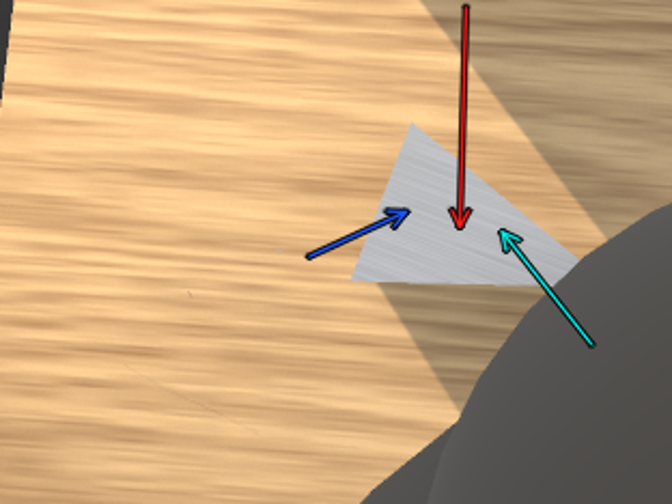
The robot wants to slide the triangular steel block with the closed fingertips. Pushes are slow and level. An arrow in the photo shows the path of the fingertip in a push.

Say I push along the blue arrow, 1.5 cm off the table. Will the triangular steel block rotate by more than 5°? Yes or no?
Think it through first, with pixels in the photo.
The push goes from (308, 256) to (406, 211).
In the photo, it goes mostly right.
The center of mass is at (460, 231).
The push's line passes above the center of mass.
Pushing right, above the center of mass, turns it clockwise.
Answer: Yes
